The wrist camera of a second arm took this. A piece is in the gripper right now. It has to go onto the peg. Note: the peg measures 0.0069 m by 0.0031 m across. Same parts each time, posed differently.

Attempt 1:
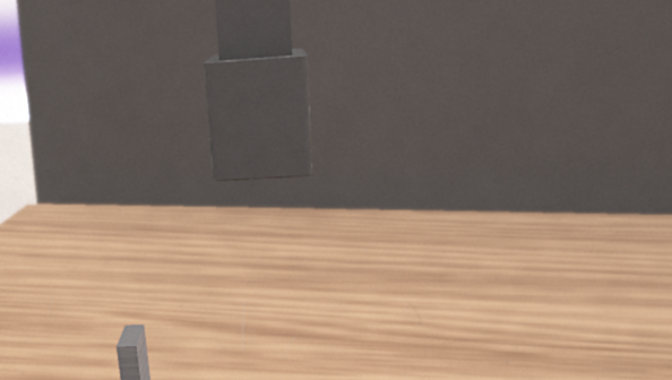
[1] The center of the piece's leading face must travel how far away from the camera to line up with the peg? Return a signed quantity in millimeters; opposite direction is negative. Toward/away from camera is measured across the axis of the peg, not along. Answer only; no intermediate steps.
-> -11.4
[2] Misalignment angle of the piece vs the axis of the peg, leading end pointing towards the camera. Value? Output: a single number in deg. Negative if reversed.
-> 0
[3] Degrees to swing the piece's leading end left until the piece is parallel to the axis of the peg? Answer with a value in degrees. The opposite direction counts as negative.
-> 0
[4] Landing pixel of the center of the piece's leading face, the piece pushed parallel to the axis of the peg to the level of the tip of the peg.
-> (270, 290)

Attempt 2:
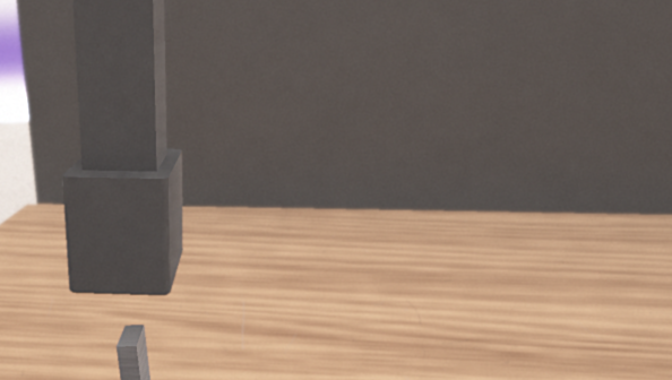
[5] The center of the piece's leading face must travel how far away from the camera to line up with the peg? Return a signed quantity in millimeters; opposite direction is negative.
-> -5.1
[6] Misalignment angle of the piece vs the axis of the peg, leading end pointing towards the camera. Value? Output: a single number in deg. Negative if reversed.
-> -2
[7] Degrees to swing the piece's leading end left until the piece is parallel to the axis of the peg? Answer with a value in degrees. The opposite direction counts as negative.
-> -4
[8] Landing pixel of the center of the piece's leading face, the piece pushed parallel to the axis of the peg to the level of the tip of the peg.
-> (136, 319)

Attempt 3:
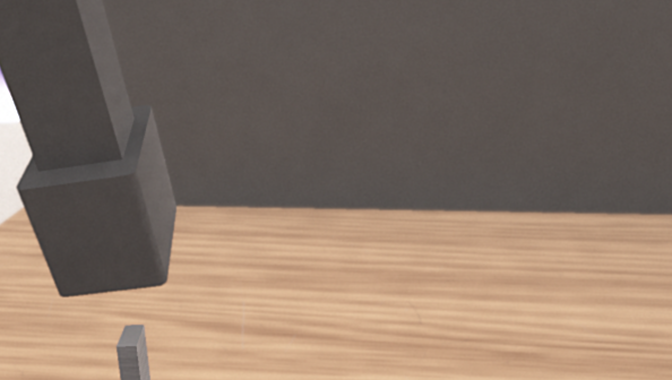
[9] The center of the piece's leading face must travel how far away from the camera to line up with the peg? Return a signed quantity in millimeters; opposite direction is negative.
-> 2.7
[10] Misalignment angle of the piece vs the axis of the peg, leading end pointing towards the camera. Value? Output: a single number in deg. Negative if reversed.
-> -16
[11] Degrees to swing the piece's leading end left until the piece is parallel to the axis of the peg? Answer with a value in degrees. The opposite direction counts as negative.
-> 9
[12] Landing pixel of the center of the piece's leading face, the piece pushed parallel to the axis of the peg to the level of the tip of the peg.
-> (133, 342)

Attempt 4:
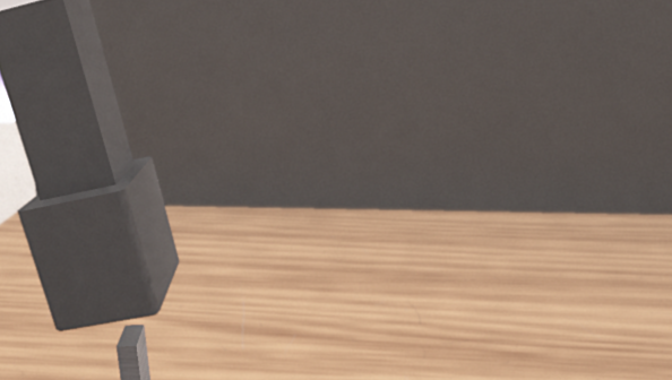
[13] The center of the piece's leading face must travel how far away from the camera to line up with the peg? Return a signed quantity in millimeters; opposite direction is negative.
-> 2.4
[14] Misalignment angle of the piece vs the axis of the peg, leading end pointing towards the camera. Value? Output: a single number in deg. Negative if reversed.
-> 2
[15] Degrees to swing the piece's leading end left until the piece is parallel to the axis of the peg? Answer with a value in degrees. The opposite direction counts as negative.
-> 9
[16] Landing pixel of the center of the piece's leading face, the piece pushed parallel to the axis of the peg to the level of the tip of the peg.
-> (128, 342)

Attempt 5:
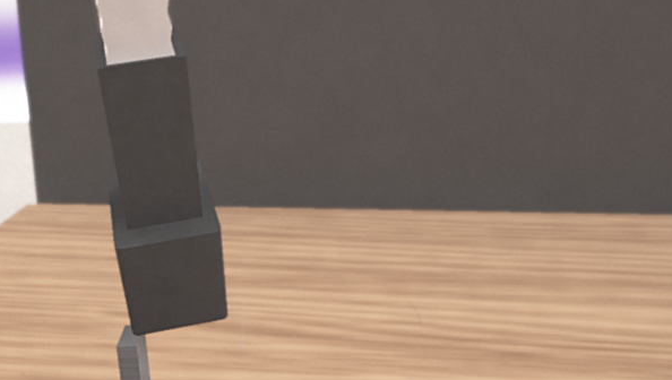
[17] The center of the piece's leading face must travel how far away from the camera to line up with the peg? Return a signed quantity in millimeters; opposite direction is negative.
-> -7.0
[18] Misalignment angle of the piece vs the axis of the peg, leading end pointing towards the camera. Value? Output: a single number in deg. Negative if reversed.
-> -20
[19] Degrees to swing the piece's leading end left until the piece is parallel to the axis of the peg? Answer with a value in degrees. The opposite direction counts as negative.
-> 3
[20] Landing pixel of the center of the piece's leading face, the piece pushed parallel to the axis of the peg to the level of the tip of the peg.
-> (175, 309)

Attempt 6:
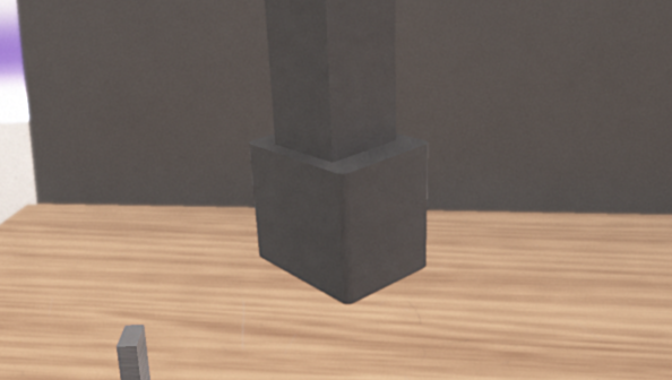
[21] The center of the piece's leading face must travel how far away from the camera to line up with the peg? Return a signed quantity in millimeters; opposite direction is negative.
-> 5.5
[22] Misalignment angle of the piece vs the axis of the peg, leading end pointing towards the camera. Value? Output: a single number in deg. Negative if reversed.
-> -7
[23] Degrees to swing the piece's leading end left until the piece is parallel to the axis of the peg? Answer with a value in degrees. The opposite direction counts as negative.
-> 2
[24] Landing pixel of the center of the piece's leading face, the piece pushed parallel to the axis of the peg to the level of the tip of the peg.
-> (341, 337)

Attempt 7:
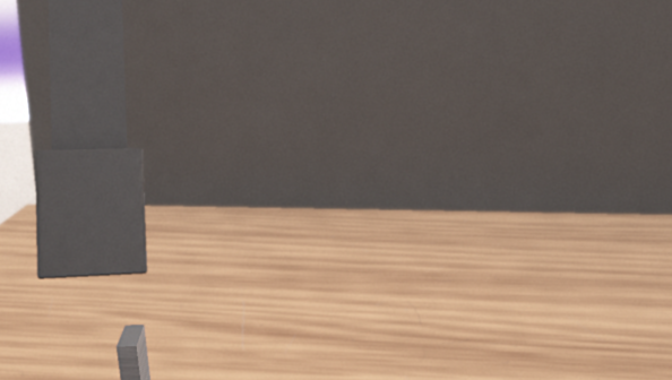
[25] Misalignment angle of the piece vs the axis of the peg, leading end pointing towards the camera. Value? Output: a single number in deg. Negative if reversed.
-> 21
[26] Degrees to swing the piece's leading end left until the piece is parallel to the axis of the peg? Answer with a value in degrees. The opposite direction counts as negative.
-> -5
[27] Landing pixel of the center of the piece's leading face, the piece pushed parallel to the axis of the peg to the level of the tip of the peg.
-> (102, 337)
